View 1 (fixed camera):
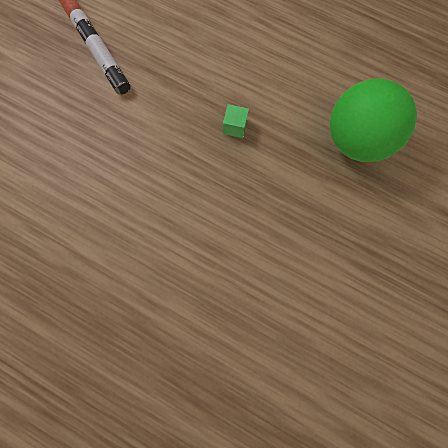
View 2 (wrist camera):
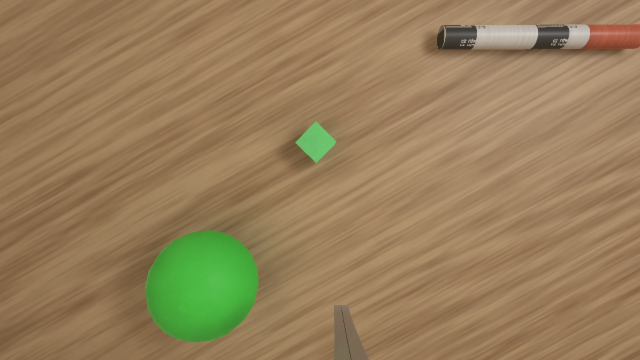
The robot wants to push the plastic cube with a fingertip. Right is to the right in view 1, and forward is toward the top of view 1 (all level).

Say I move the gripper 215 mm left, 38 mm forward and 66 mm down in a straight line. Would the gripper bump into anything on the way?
No.
